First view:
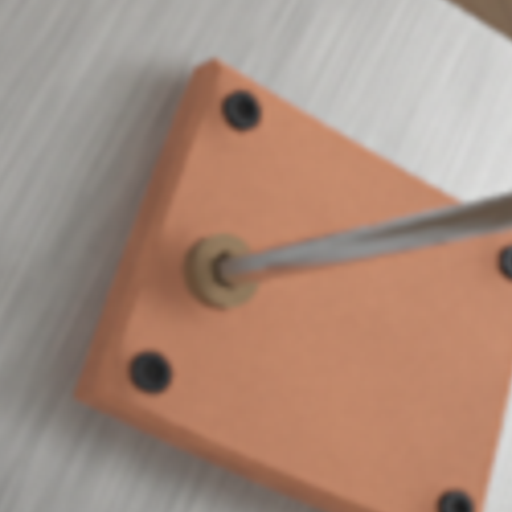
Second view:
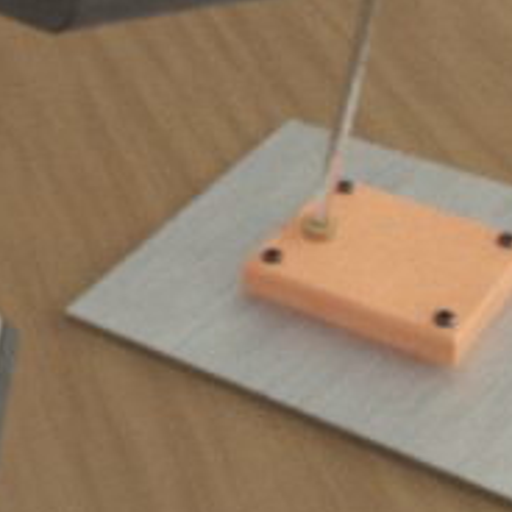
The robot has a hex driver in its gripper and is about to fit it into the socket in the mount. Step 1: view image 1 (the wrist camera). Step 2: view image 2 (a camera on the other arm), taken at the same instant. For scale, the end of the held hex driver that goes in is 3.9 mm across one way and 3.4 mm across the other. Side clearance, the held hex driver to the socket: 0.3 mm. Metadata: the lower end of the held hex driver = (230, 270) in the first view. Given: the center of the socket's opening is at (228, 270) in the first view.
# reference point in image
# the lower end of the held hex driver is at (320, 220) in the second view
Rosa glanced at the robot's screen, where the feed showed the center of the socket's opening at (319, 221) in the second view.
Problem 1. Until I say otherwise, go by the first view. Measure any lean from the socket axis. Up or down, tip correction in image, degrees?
Down 2°

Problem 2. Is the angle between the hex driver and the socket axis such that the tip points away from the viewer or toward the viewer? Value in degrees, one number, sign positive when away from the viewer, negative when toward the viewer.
-8

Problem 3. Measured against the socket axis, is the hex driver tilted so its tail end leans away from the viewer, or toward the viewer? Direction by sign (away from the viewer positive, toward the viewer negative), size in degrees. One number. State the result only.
8

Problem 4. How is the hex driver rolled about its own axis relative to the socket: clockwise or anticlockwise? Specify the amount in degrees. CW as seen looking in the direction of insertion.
Can't tell exactly from this view: somewhere between 24° clockwise and 11° anticlockwise. I'd look again from closer, or from another side.
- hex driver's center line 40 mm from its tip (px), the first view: (442, 226)
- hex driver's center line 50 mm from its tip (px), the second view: (360, 44)
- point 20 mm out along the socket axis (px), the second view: (323, 152)
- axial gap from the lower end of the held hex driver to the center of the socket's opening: 0.4 mm
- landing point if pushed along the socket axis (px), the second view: (320, 221)
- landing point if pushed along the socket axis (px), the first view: (229, 271)
